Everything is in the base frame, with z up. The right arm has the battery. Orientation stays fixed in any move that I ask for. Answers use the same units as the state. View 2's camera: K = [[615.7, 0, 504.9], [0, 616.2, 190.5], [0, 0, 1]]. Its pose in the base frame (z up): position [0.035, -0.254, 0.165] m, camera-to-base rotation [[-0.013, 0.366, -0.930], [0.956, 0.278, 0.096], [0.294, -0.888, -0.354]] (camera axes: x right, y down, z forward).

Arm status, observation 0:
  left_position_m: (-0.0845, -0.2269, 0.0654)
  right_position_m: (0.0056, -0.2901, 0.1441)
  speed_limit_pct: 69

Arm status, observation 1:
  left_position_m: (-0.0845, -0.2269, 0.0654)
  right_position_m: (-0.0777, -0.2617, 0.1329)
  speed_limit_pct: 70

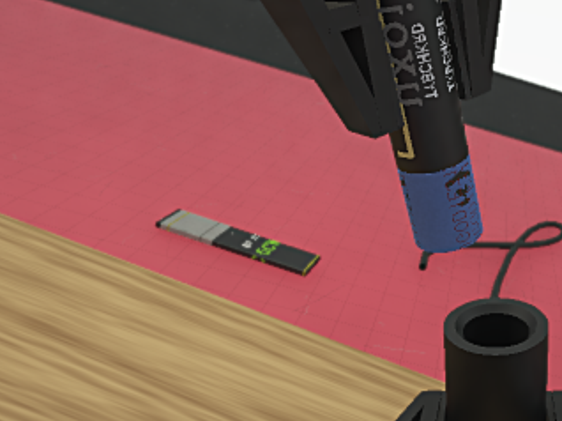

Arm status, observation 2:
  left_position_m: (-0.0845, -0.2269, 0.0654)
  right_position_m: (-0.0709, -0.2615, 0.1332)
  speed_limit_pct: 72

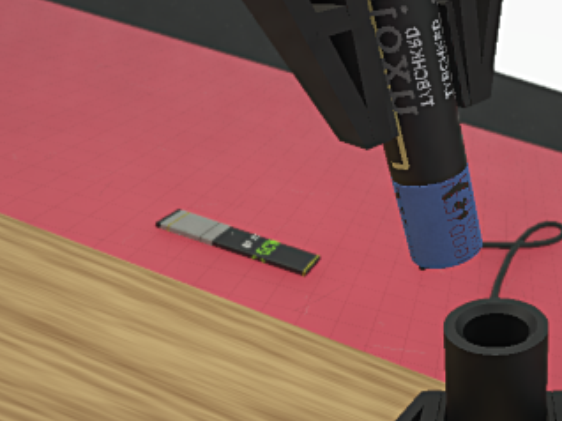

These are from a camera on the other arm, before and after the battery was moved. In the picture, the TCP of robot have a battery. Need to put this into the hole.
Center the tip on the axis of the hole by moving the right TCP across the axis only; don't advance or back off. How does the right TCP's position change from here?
(-0.0083, 0.0089, 0.0025)
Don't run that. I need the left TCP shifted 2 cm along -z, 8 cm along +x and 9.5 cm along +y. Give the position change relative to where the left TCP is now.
(0.0800, 0.0950, -0.0200)
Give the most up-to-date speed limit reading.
72%
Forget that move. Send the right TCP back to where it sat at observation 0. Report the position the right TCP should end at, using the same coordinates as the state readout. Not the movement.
(0.0056, -0.2901, 0.1441)
